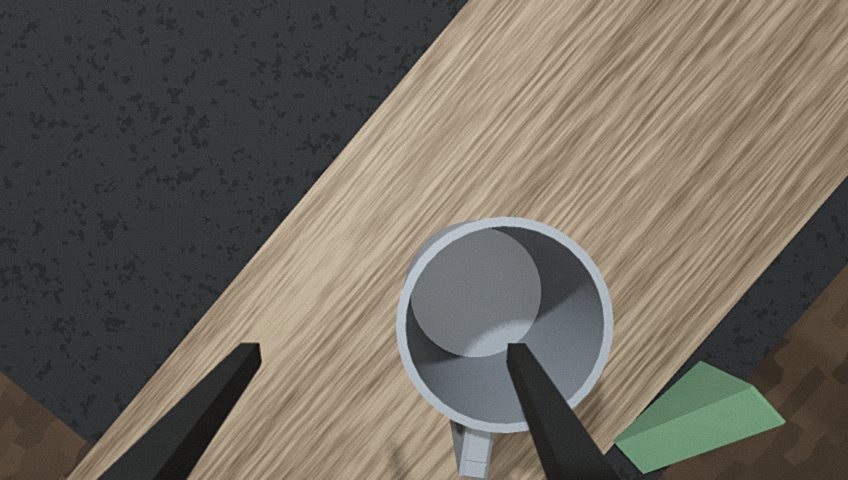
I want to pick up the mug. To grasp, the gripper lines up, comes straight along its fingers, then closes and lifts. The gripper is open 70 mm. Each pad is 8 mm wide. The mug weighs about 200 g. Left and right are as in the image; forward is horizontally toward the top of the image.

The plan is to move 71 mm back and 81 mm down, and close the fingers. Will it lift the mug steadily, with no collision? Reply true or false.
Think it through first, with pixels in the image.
Open fingertips: [330, 440] and [470, 440]
Their height above the table: 31 mm
Way in: a finger hits the mug at [477, 444].
Answer: false
